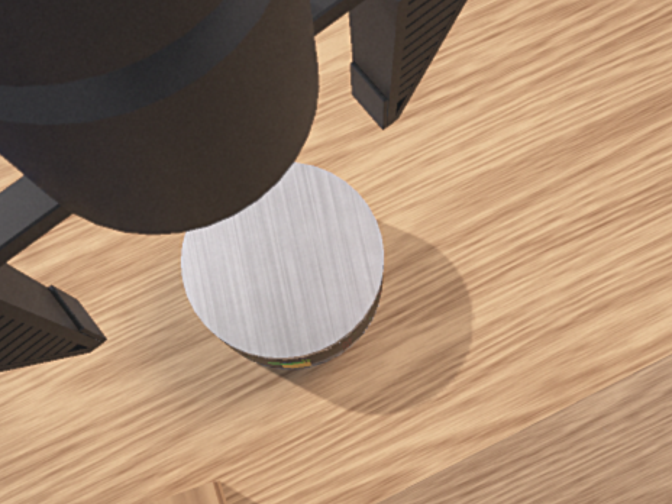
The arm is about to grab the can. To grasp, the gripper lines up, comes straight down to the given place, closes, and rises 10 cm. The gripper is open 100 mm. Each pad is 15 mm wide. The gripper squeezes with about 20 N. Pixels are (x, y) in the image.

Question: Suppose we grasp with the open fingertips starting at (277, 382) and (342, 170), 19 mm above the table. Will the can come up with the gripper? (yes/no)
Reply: yes
